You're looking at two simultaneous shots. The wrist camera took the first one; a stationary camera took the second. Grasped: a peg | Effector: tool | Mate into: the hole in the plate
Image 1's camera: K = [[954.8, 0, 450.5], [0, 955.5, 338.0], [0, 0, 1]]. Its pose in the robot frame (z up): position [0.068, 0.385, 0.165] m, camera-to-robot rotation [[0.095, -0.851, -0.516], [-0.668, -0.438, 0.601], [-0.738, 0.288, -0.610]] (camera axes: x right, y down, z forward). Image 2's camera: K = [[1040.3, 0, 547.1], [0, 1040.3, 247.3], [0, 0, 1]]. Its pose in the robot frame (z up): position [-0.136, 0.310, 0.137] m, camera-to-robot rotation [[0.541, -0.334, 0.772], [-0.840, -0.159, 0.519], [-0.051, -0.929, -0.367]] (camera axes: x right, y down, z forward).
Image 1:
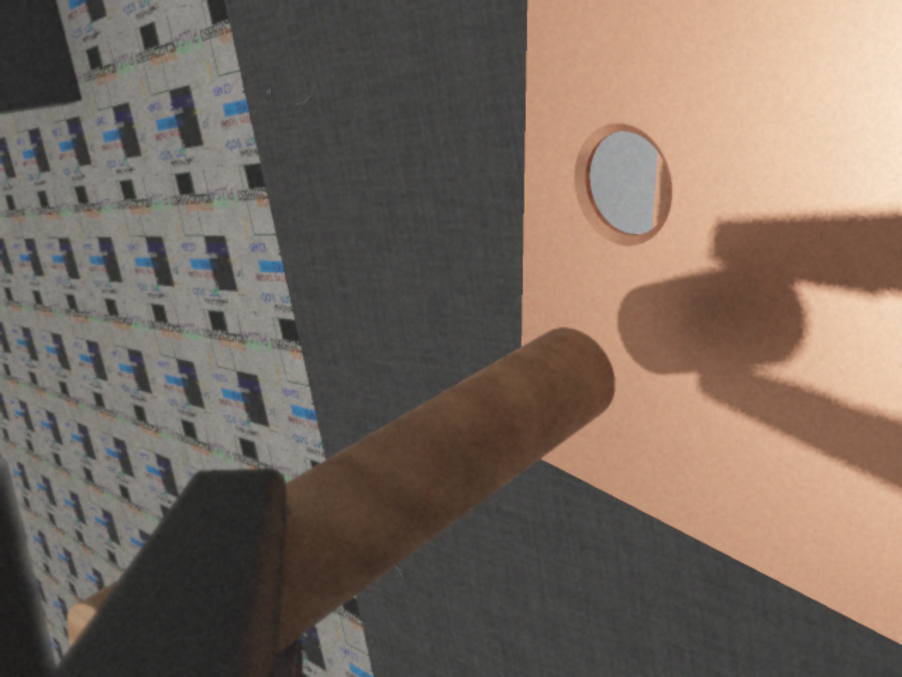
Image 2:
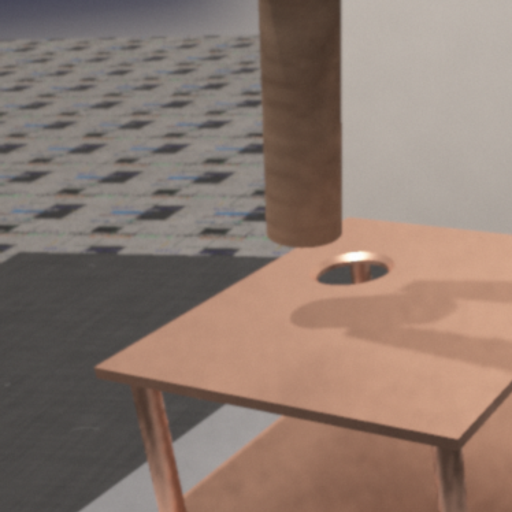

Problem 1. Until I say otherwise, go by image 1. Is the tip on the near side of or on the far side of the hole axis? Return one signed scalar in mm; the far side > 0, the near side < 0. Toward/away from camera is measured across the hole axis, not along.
6.0
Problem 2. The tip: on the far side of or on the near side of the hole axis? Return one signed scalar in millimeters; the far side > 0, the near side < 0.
6.0
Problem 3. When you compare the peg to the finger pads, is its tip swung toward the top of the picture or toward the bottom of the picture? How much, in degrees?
0 degrees
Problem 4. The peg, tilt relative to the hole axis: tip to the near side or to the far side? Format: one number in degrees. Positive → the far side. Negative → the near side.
7
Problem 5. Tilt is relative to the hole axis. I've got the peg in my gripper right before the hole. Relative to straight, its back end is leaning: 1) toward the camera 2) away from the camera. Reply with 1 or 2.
1
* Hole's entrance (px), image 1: (621, 185)
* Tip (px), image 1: (572, 373)
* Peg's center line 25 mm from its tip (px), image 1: (465, 444)
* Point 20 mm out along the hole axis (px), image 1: (530, 213)
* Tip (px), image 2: (304, 232)
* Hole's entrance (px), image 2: (352, 268)
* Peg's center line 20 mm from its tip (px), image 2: (302, 133)
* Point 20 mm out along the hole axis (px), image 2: (341, 181)
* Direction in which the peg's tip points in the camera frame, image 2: [-0.08, 0.90, 0.42]
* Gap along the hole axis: 17.7 mm
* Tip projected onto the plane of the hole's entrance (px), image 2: (316, 315)
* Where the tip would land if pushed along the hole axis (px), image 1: (647, 338)
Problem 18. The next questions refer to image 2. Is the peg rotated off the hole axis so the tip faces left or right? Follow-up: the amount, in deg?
7 degrees left
